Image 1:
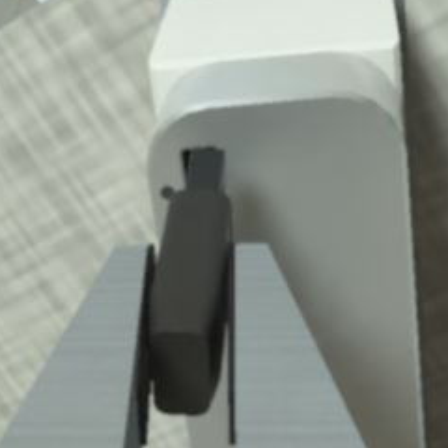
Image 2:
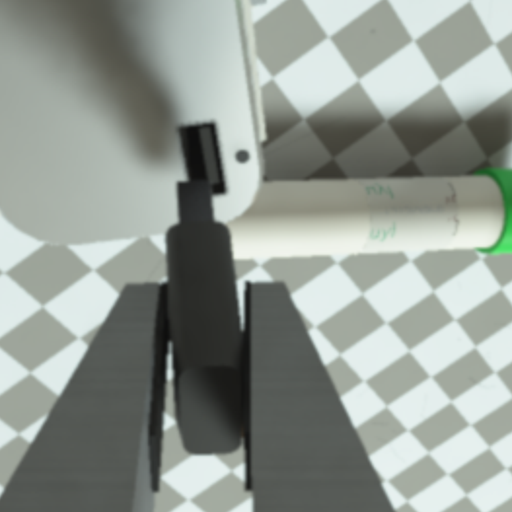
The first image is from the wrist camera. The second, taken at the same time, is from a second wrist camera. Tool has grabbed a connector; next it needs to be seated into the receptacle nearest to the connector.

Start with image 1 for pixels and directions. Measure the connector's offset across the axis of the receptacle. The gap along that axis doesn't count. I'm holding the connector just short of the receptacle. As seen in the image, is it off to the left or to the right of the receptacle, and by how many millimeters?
To the right, 1 mm
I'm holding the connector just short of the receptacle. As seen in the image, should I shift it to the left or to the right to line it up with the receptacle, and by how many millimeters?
To the left, 1 mm
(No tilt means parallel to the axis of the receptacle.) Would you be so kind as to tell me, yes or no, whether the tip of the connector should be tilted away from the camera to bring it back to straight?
Yes
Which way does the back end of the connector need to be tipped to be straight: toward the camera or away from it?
The back end needs to be tipped toward the camera.
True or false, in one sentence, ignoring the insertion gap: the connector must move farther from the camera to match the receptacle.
True, it must move farther from the camera.
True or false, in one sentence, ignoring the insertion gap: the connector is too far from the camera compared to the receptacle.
False, it is not too far from the camera.
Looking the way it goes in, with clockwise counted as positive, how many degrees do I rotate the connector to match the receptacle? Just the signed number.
-6
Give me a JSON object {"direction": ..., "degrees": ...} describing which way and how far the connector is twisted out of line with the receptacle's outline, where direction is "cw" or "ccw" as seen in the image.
{"direction": "cw", "degrees": 6}
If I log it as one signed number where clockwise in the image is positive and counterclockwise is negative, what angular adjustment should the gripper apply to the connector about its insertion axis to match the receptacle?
-6°
